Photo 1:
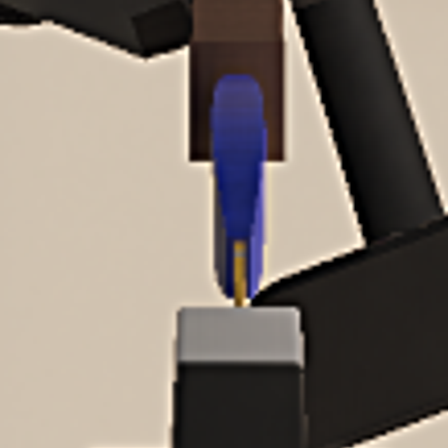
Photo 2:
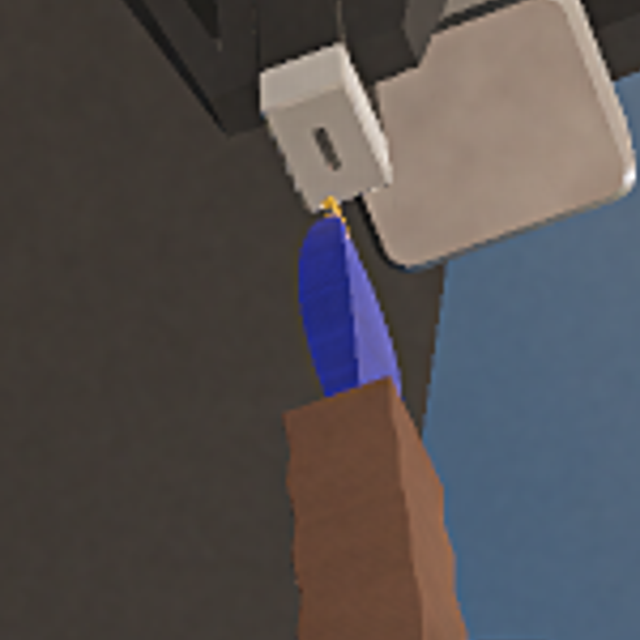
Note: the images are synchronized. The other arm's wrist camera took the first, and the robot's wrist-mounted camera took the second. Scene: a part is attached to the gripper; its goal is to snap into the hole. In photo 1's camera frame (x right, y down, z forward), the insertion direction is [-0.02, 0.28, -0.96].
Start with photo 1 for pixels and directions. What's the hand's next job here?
It's lined up and straight, so push it straight in.
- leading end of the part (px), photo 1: [239, 310]
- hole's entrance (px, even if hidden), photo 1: [238, 380]
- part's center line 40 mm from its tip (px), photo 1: [237, 54]
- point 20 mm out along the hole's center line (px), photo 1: [238, 222]
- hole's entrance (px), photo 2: [327, 149]
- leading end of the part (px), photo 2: [334, 203]
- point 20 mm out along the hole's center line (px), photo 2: [344, 288]
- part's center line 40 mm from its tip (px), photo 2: [374, 544]
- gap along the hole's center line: 8 mm
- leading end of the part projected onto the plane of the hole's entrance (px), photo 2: [327, 147]
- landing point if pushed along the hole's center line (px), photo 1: [239, 381]
